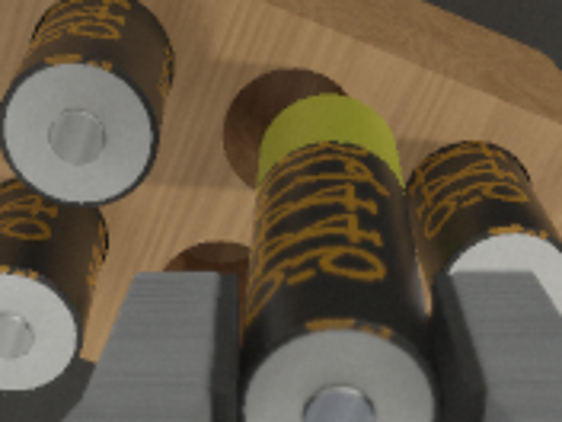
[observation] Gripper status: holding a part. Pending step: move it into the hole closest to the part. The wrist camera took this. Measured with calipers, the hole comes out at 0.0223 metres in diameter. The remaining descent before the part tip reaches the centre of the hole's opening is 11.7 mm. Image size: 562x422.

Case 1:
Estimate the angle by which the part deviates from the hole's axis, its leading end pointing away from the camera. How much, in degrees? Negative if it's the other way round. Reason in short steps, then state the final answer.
If it were straight, the part would be seen about 21° from end-on
It's seen about 21° from end-on
Its back end leans 21 - 21 = 0°
Answer: 0
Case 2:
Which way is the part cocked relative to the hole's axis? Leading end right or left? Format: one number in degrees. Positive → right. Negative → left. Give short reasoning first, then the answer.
Leading end at [328, 160]
50 mm back along its center line: [334, 317]
If it were straight, that would be at [360, 317]
The difference has a component of 24.9 px left
At about 8.69 px/mm, that's 24.9 / 8.69 = 2.9 mm
Its back end leans asin(2.9 / 50) = 3° that way, so its leading end points right
Answer: 3
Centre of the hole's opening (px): [291, 135]
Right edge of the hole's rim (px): [359, 124]
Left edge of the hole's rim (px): [223, 147]
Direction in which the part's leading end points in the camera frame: [0.01, -0.48, 0.87]
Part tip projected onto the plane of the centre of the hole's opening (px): [323, 134]
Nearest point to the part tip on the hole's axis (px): [295, 162]
